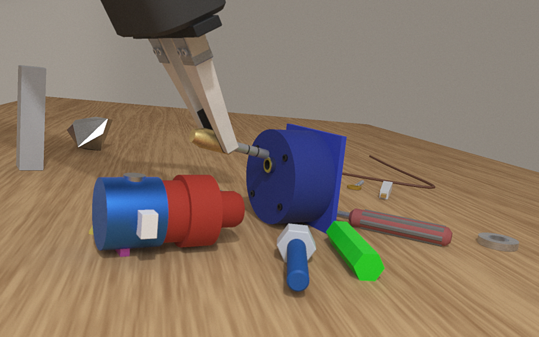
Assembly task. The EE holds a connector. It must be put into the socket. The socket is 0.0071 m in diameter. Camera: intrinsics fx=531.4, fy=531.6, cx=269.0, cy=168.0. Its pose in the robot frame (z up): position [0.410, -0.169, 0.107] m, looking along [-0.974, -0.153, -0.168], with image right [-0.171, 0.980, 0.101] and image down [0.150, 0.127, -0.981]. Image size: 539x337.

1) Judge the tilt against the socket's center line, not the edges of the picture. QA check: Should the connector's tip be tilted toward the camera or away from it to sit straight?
The tip should be tilted 3° toward the camera.

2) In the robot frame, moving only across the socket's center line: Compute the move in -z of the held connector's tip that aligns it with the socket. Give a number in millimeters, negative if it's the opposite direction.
7.7

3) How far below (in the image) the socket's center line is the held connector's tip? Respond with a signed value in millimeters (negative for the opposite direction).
-6.8

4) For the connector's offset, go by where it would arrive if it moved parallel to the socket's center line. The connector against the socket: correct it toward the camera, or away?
away

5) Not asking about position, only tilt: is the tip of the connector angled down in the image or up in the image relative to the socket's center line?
Down

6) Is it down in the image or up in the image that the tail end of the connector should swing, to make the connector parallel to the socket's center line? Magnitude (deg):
Down, 12°

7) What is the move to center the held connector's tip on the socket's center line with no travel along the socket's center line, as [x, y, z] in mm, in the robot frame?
[-3.2, -2.8, -7.7]

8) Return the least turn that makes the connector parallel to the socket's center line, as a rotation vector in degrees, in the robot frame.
[9, 8, 0]

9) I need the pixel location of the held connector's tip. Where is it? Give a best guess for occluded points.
[267, 154]

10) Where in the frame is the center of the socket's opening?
[267, 164]

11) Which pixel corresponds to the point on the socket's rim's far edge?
[264, 164]

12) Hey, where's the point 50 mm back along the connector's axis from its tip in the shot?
[202, 138]

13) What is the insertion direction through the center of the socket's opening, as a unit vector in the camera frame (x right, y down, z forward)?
[0.86, 0.00, 0.52]

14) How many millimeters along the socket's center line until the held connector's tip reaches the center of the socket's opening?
3.2 mm

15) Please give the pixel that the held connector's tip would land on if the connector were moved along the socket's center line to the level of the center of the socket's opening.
[271, 154]
